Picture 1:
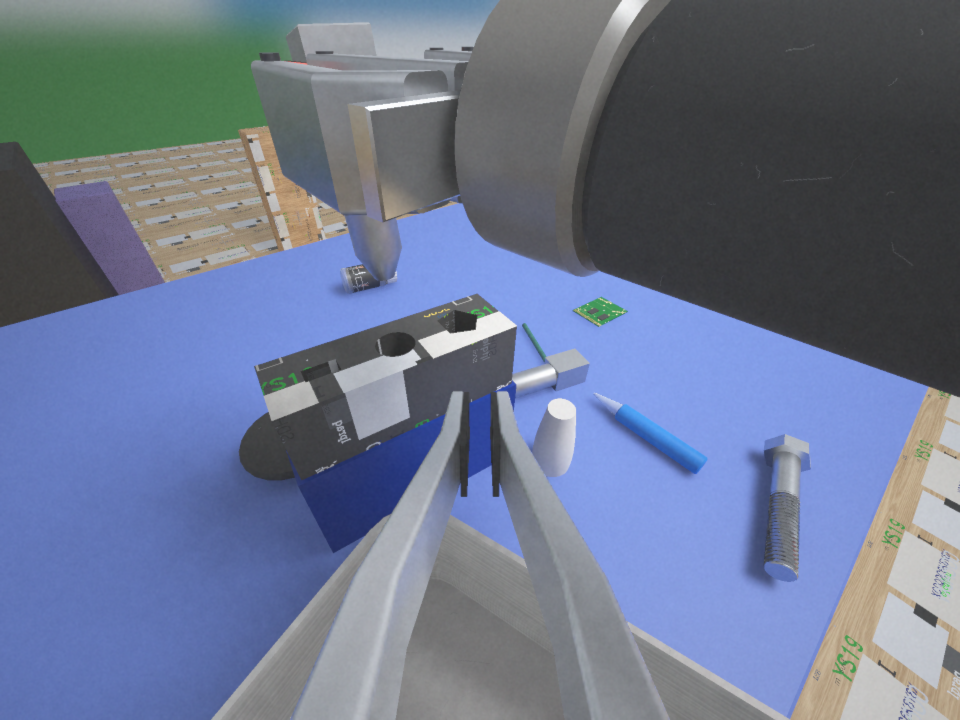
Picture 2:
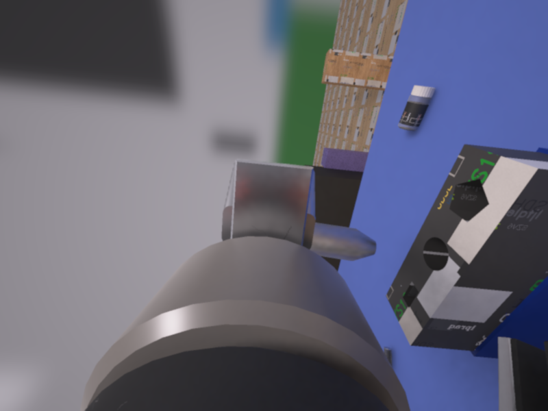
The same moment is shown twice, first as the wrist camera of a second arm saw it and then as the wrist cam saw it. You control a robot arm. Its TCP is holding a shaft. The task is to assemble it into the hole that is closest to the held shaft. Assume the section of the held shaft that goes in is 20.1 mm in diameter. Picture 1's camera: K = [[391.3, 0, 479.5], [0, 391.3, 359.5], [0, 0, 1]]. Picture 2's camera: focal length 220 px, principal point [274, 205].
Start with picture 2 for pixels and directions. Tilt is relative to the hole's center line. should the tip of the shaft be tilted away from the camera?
yes
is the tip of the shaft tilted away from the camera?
no
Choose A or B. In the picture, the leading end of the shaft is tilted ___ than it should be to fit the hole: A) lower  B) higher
A
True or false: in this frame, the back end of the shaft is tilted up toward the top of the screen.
True
